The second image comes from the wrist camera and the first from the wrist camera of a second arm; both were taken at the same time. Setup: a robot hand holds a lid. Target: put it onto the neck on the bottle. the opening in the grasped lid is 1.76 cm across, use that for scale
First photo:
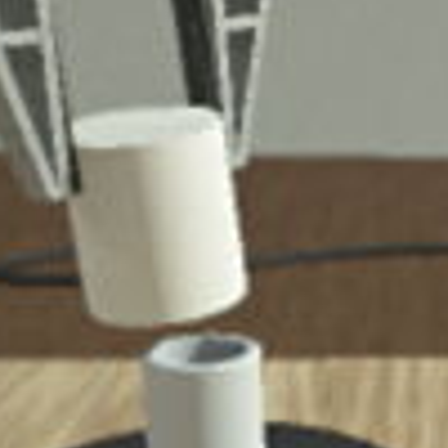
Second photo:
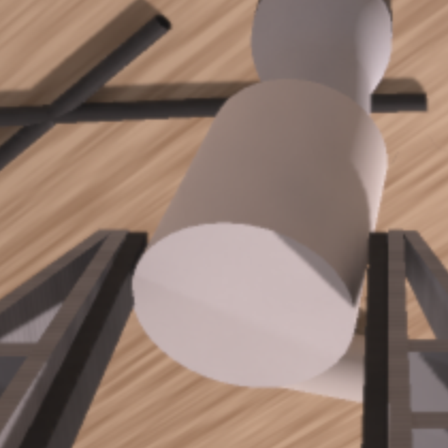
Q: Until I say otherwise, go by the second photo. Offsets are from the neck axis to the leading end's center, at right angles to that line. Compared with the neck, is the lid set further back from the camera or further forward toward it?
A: Further forward
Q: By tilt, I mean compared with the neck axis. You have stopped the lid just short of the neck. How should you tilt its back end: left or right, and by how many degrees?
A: Right, 7°
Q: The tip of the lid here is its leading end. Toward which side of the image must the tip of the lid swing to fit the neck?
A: Left
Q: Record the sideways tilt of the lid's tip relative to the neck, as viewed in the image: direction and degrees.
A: Right, 7°
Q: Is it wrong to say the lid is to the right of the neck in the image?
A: Yes
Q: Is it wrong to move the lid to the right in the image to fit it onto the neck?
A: No
